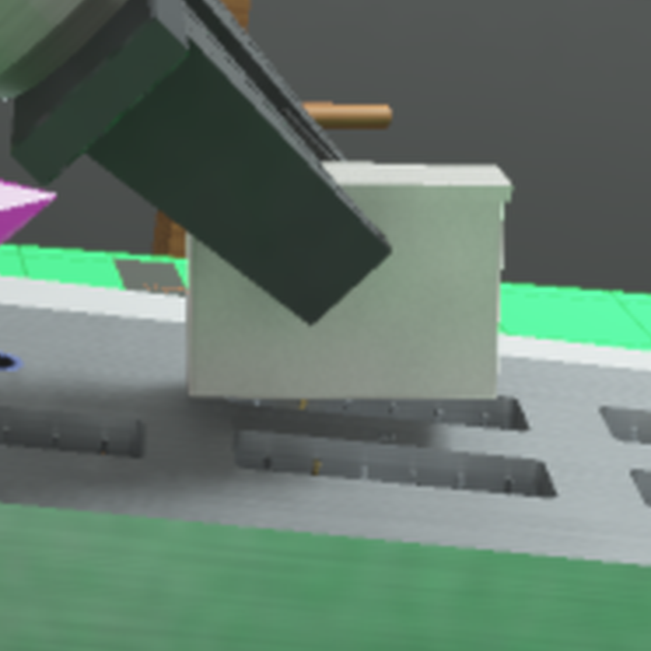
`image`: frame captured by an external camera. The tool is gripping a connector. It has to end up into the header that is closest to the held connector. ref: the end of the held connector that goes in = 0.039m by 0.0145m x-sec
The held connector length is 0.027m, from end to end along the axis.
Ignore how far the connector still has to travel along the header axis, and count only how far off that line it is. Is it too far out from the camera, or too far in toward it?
Too far in toward the camera, 7.5 mm.

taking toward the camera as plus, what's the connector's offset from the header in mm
+7.5 mm

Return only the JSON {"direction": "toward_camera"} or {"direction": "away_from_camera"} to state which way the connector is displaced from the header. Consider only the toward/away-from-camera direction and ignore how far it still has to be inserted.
{"direction": "toward_camera"}

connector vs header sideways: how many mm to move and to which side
4.8 mm, right

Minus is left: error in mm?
-4.8 mm

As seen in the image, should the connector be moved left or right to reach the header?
Right

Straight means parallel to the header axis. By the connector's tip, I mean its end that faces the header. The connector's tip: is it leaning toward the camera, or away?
toward

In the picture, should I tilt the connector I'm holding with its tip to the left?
Yes

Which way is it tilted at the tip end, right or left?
right

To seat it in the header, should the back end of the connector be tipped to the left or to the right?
right
